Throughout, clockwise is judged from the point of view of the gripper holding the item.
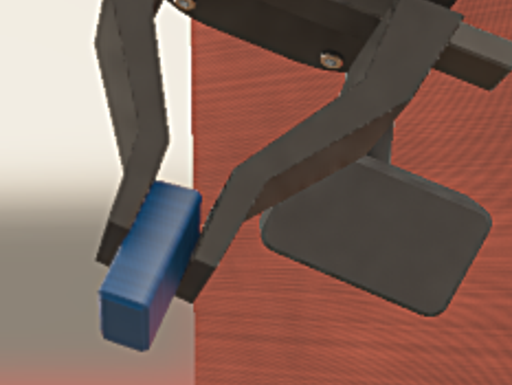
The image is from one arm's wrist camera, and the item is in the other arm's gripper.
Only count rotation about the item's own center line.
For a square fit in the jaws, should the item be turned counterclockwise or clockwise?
Counterclockwise
